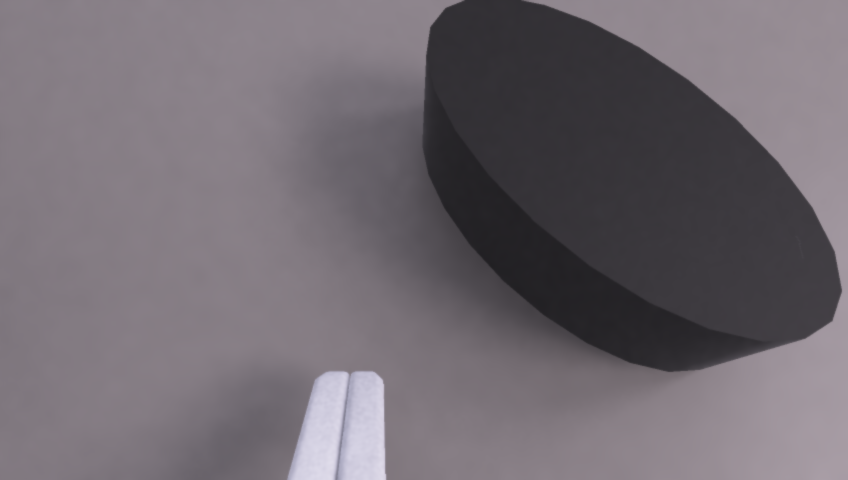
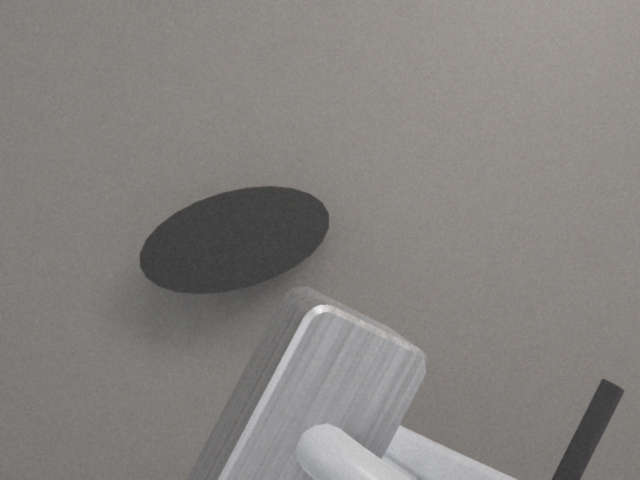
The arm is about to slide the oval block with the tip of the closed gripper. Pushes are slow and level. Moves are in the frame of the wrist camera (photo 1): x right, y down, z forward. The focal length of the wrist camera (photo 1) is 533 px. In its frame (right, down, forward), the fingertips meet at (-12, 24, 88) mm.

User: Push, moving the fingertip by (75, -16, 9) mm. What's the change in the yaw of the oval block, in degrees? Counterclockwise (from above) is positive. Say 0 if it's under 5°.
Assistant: 27
